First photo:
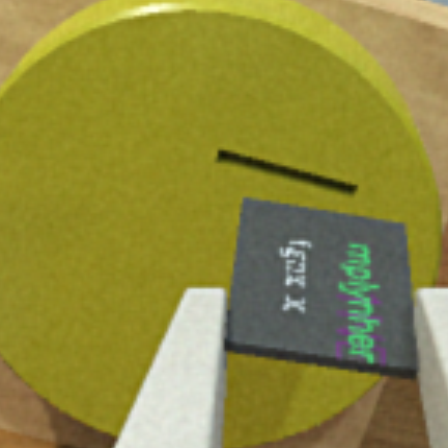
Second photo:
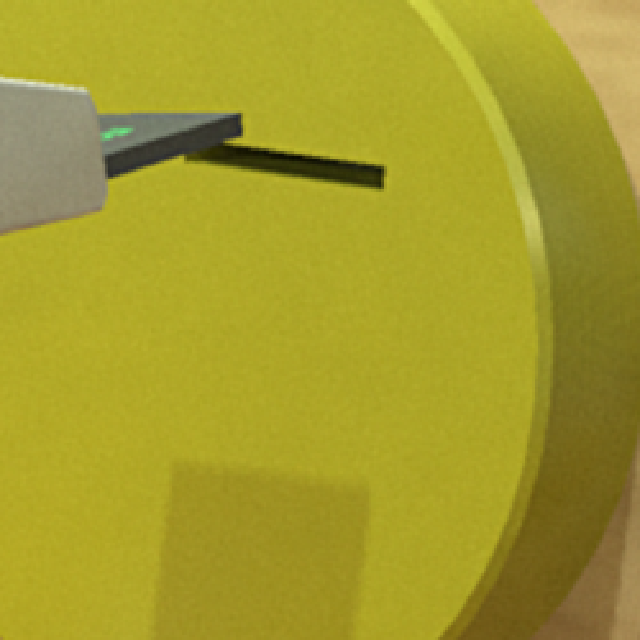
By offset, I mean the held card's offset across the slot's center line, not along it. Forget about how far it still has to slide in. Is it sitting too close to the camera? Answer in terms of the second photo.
Yes

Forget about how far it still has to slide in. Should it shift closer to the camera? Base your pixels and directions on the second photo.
No

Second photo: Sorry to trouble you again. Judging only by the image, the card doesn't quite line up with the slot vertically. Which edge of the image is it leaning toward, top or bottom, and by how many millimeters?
Top, 5 mm

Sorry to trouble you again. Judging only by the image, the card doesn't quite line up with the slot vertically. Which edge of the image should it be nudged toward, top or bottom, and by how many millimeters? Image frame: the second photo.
Bottom, 5 mm

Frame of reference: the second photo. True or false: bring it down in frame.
True

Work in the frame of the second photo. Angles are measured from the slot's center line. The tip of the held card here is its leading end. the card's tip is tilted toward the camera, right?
yes

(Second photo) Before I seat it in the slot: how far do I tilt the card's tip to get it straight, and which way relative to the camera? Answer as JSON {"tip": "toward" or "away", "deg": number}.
{"tip": "away", "deg": 2}

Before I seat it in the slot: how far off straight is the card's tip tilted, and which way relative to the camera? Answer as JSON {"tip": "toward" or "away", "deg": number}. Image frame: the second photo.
{"tip": "toward", "deg": 2}

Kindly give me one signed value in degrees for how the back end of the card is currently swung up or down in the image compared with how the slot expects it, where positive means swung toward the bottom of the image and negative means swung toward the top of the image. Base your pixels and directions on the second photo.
+9°

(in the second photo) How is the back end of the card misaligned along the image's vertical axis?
Tilted down

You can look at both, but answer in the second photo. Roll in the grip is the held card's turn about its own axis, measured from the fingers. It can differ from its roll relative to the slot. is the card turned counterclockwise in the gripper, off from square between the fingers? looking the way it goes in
no

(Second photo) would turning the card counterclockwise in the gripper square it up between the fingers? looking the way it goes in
yes

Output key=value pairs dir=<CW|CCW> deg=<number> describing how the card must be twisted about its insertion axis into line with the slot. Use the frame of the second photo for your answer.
dir=CW deg=7

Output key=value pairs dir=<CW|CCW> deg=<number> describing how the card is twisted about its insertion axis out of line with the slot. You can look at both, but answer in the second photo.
dir=CCW deg=7

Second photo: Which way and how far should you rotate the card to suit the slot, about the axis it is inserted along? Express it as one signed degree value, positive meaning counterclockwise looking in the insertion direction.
-7°
